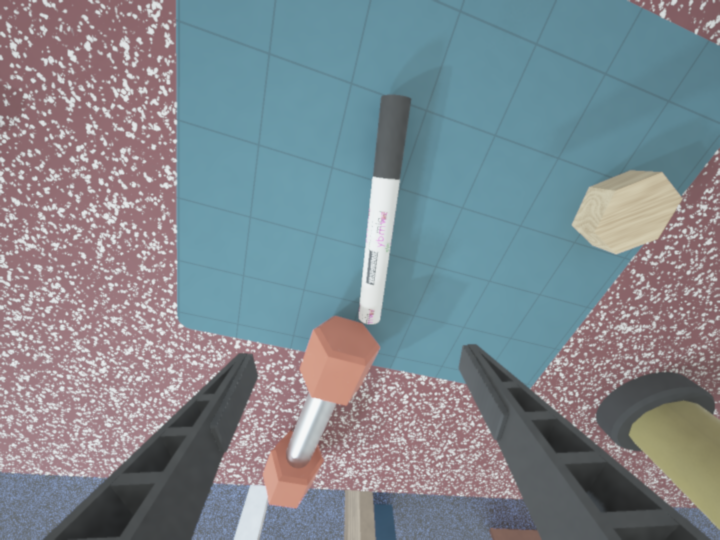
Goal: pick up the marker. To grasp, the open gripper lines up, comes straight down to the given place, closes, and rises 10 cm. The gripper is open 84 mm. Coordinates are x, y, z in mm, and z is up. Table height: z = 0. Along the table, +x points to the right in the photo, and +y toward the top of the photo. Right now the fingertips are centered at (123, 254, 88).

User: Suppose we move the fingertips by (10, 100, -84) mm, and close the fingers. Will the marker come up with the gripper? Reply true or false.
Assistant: true
